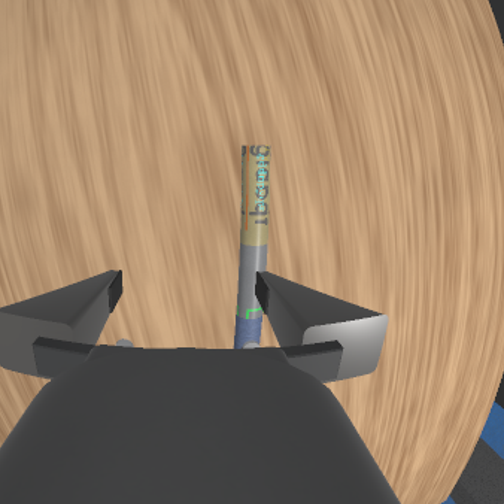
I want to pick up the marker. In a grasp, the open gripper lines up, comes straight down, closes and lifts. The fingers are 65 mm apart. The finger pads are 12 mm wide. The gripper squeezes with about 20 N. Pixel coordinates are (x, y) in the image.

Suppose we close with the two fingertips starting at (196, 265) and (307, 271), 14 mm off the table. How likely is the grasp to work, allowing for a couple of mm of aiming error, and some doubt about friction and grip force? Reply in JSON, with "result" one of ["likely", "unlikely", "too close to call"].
{"result": "unlikely"}
